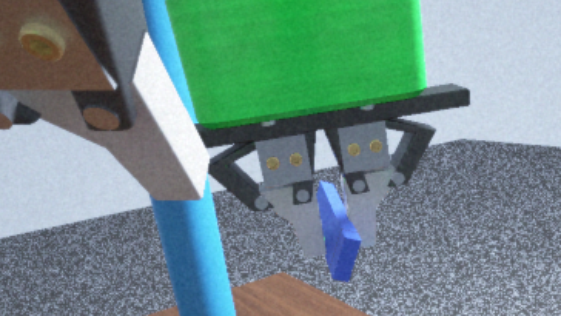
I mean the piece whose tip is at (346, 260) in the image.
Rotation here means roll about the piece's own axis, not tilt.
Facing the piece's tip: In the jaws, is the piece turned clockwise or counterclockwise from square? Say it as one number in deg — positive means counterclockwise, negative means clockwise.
-25

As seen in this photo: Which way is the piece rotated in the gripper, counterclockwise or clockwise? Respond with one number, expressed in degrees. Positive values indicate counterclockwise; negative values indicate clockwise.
-25

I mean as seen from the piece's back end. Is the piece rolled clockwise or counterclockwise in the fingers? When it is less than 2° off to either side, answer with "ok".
Counterclockwise
